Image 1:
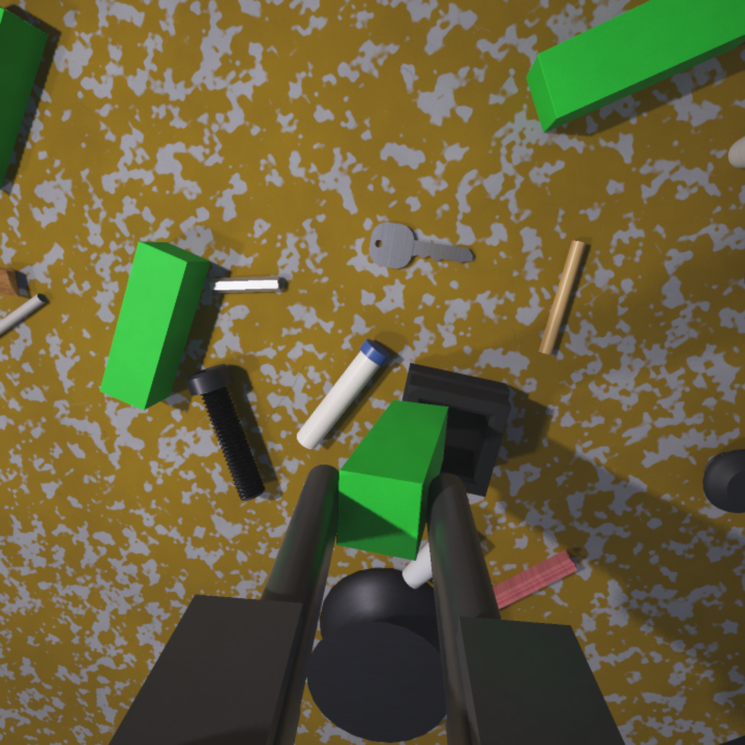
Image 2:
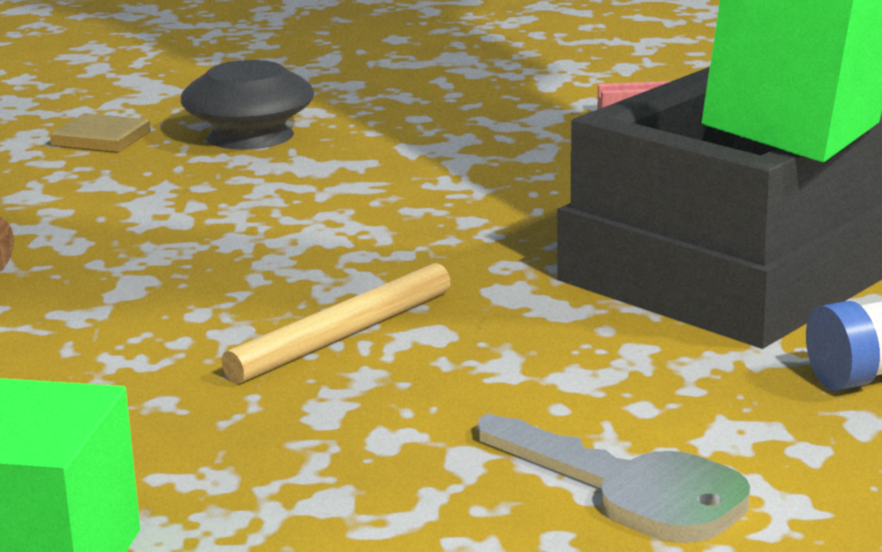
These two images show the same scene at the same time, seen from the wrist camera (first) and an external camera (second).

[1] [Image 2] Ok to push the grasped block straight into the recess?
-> No. Swing the grasped block's back end 6° to the left and 4° further from the camera, pivoting on its tip. Twist it 8° clockwise, as seen from its back end. Shift the grasped block 11.3 mm to the left and 11.8 mm further from the camera. Then slide it straight in.
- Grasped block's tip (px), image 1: (418, 429)
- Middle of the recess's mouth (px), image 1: (448, 441)
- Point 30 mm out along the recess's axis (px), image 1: (450, 468)
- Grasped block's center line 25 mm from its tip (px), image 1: (409, 447)
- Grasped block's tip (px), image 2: (791, 123)
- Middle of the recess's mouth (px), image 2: (736, 113)
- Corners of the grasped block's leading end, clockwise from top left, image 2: (701, 124), (761, 87), (878, 123), (823, 163)
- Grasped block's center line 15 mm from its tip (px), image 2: (802, 54)
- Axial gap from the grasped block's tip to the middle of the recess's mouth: 2.0 mm
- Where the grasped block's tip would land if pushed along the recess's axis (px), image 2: (790, 133)
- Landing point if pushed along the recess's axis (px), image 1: (418, 427)

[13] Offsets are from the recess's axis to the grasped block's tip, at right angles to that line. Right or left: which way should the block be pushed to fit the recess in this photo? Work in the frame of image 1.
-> It should be pushed to the right.

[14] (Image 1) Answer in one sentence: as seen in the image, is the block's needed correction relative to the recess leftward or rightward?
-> Its needed correction is rightward.
